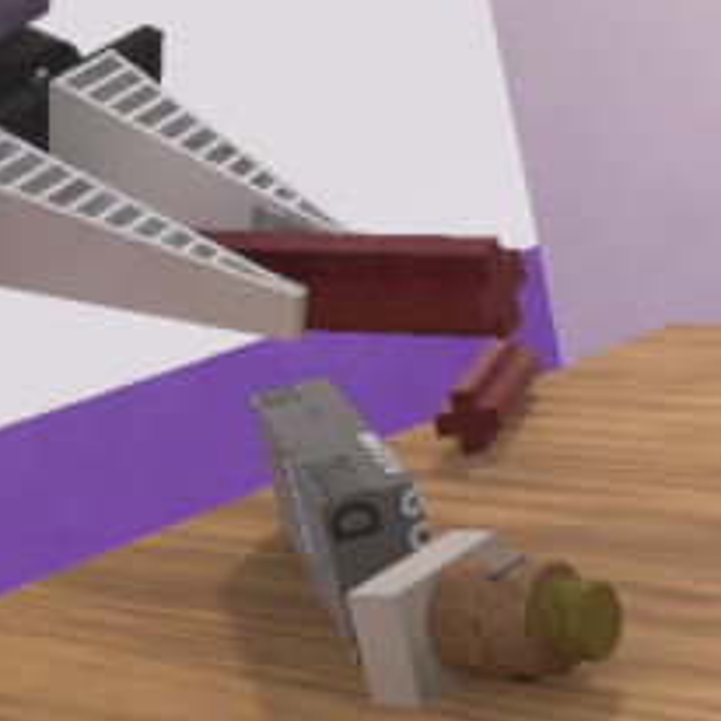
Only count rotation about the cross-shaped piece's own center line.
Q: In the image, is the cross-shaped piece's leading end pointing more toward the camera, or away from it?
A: Toward
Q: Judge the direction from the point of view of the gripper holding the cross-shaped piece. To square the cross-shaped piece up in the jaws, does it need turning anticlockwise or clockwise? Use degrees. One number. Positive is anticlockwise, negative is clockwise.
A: 7
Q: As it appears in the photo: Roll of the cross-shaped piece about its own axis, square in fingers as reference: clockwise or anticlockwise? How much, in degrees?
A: 7° anticlockwise
